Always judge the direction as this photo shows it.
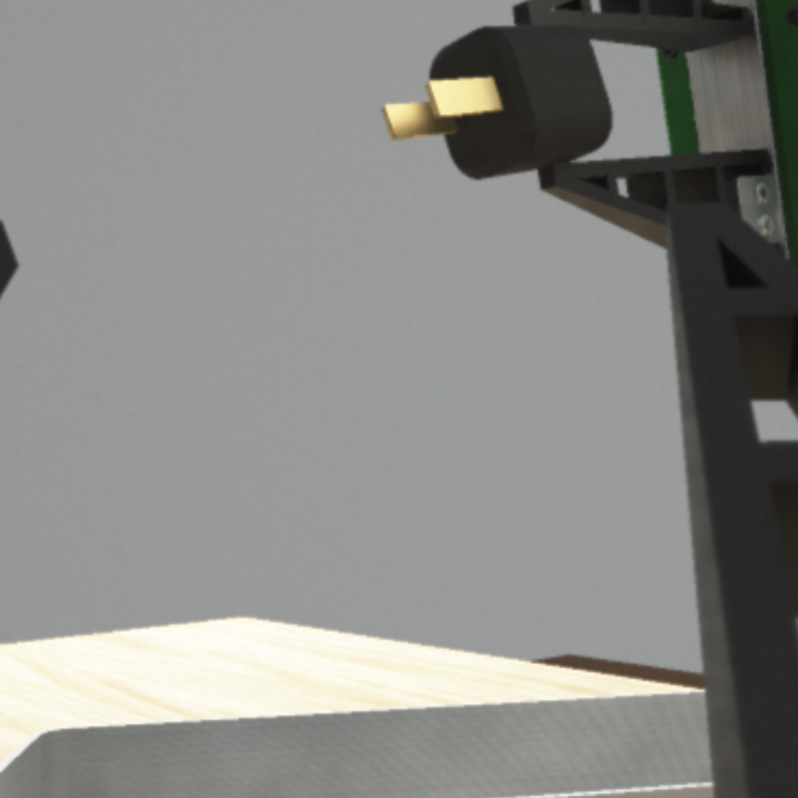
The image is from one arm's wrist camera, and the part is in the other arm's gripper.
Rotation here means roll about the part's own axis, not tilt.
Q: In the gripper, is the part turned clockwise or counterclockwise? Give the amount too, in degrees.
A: 8 degrees counterclockwise
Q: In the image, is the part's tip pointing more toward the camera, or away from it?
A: toward
